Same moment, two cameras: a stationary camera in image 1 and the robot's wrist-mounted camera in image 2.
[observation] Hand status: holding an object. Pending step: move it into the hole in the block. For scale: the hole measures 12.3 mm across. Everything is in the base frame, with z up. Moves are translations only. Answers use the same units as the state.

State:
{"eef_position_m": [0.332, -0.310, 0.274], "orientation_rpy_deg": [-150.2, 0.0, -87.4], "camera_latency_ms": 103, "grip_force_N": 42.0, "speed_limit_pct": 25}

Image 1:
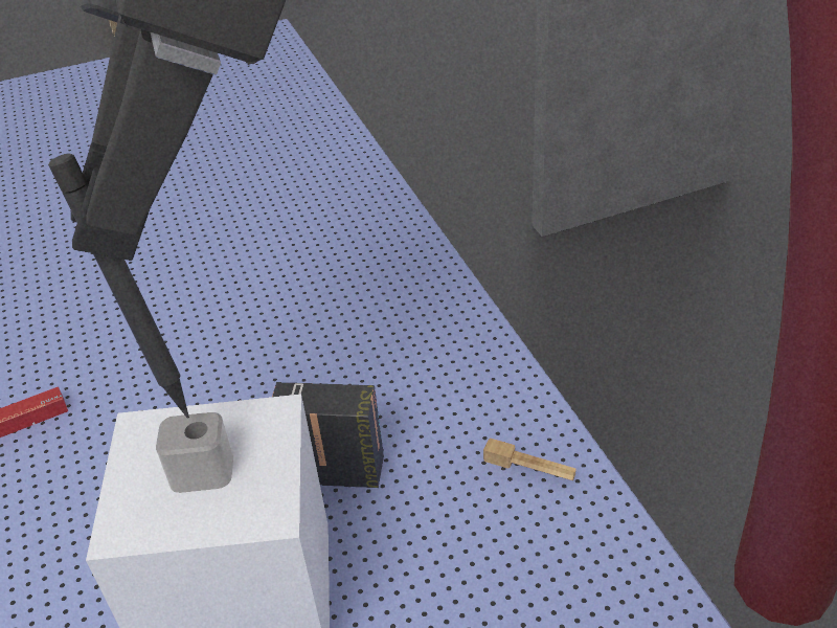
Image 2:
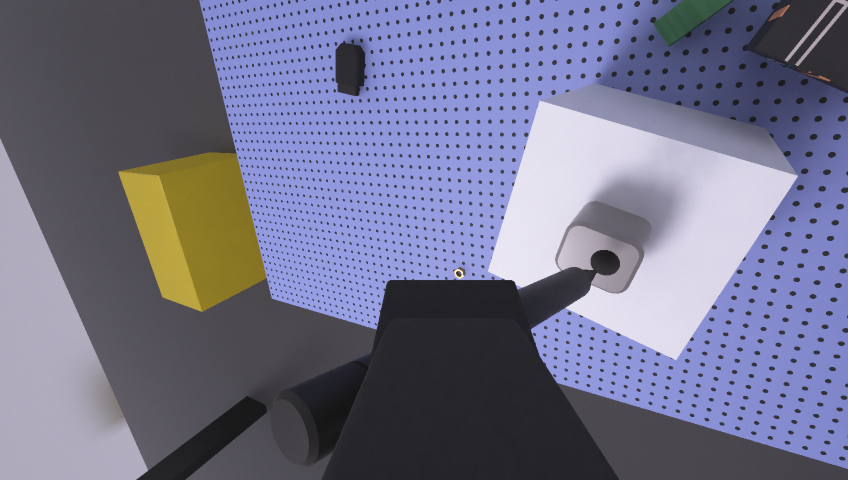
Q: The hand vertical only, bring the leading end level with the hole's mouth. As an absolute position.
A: [0.332, -0.310, 0.263]
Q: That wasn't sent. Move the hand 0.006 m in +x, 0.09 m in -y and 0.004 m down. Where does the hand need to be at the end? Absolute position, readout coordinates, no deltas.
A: [0.338, -0.400, 0.270]
